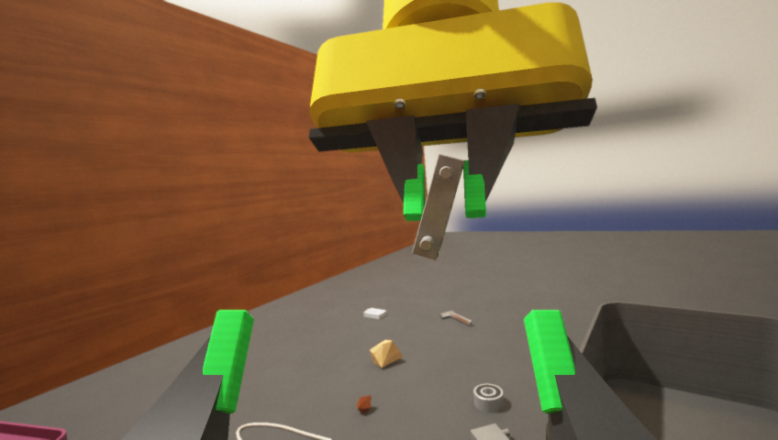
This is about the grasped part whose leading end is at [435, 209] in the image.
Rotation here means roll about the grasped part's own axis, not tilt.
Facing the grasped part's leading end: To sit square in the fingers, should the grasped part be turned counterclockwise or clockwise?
counterclockwise

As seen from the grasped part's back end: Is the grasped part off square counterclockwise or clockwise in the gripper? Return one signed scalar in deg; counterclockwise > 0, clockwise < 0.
19

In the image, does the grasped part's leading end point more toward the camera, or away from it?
toward

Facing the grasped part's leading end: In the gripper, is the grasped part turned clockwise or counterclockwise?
clockwise

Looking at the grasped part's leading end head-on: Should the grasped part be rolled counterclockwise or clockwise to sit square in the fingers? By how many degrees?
19° counterclockwise
